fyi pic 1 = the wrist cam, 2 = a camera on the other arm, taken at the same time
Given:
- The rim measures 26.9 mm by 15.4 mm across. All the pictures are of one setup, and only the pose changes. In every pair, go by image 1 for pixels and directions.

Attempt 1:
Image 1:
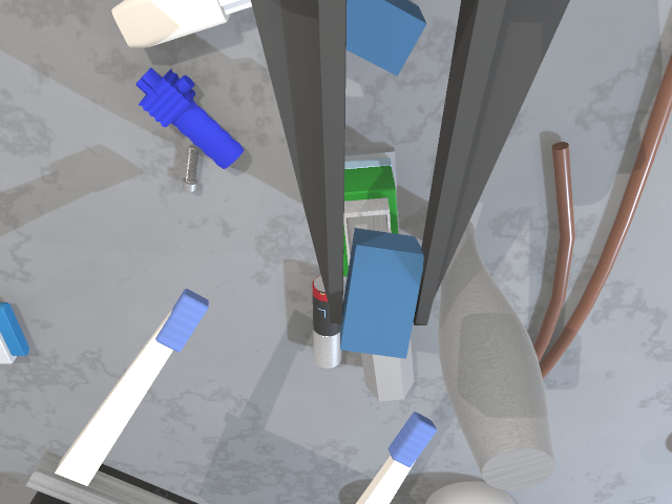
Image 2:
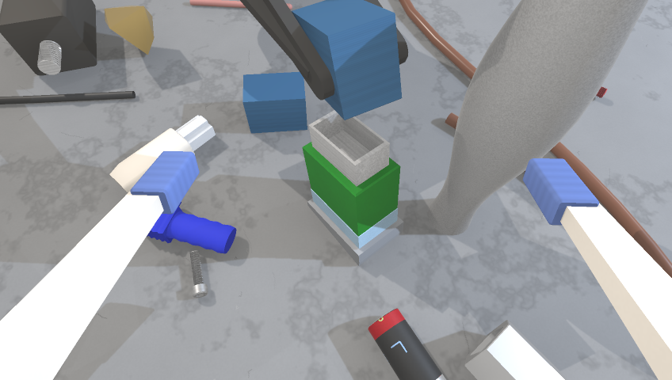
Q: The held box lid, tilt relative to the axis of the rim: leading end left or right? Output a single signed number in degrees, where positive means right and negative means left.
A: -2
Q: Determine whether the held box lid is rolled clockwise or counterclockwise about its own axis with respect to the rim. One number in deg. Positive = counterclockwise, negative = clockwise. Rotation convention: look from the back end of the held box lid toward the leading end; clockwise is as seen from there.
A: -14
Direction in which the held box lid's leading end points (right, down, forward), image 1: [0.00, -0.25, 0.97]
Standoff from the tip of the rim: 18.6 mm

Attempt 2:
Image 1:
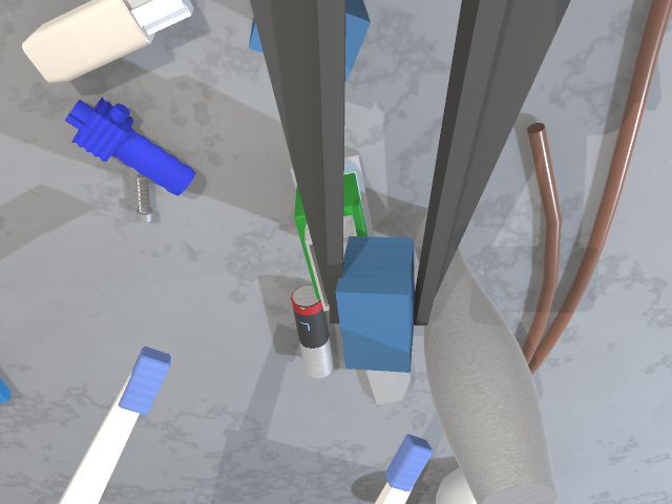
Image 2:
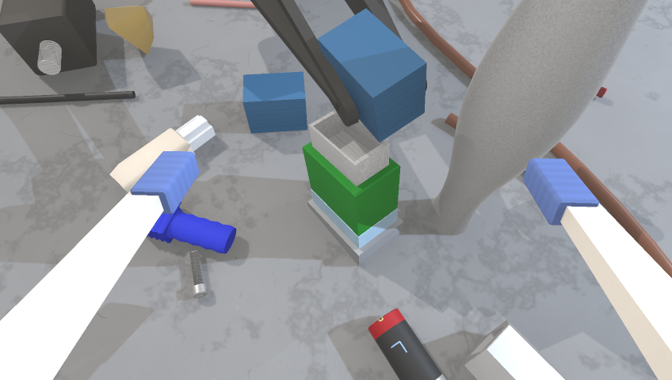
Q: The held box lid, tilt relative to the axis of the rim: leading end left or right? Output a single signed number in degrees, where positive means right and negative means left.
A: 12
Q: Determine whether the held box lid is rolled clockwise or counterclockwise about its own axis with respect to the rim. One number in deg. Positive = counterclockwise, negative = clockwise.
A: -7
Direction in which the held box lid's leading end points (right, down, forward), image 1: [0.15, -0.63, 0.76]
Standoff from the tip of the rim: 7.1 mm

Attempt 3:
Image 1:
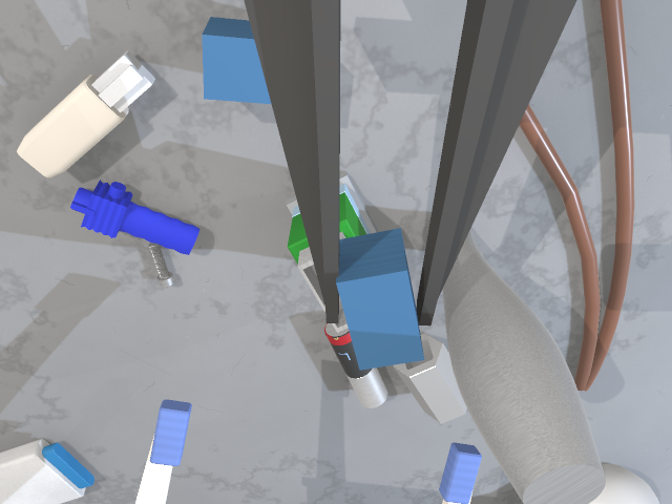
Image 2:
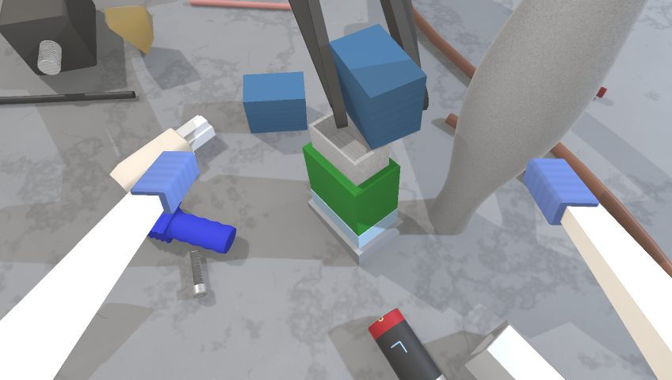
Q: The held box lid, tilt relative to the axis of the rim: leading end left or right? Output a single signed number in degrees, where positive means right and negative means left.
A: 2
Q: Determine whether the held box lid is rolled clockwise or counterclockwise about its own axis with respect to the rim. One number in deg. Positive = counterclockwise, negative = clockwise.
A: -14
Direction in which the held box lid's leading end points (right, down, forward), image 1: [0.02, -0.50, 0.86]
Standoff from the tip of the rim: 1.7 mm

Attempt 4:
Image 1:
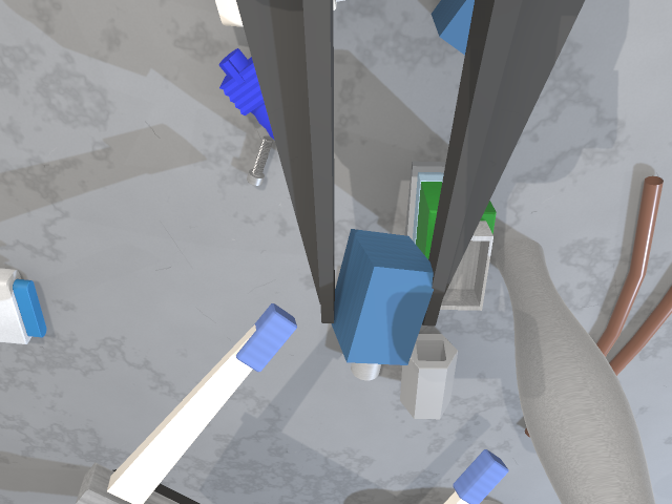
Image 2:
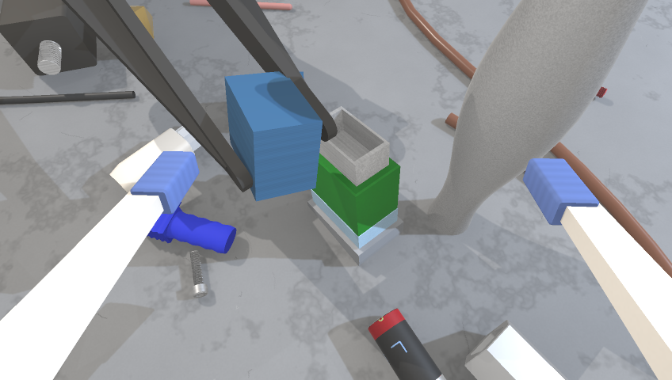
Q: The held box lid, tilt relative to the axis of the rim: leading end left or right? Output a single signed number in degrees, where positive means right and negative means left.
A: -15
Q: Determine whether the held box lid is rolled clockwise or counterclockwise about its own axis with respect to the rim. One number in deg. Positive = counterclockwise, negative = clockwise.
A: -13
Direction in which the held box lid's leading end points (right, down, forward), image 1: [-0.24, -0.45, 0.86]
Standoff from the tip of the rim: 5.1 mm

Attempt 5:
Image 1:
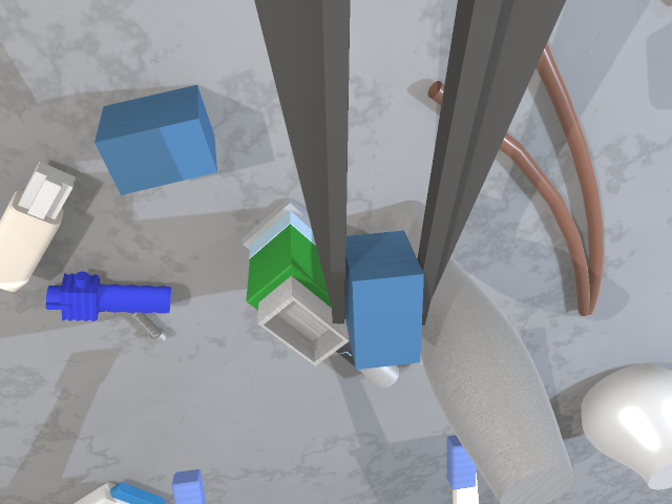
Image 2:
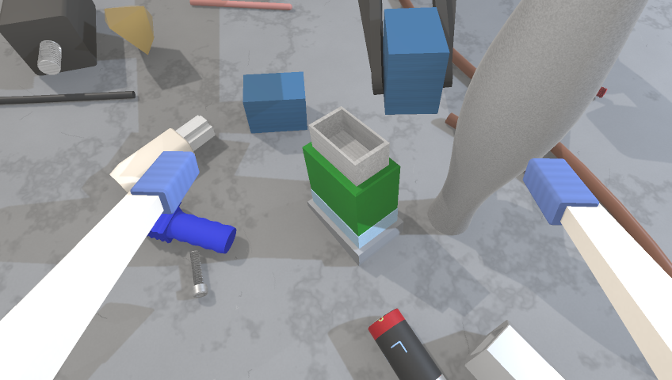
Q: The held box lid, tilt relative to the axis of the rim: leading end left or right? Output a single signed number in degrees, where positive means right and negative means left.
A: -2
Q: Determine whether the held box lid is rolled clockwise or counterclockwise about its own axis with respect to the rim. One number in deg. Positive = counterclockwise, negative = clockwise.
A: -40
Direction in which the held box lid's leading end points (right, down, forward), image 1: [-0.12, -0.52, 0.85]
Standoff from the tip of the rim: 1.5 mm
